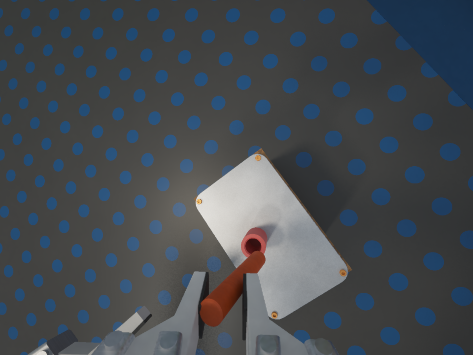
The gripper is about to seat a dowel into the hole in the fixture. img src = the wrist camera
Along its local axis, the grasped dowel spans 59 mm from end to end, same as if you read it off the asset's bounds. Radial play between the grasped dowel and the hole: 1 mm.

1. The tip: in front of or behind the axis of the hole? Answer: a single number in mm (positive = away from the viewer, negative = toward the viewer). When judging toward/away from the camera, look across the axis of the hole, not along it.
0
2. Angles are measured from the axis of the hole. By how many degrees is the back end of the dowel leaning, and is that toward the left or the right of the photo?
11°, toward the left.
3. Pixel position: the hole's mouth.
[253, 246]
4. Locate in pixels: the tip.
[258, 258]
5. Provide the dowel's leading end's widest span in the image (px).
14 px
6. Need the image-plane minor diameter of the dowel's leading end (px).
12 px
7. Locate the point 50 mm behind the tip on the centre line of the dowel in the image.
[222, 299]
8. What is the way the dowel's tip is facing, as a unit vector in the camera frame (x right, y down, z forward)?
[0.38, 0.04, 0.93]
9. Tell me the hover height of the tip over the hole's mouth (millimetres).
17 mm
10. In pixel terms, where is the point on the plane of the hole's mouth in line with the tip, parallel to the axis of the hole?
[260, 250]
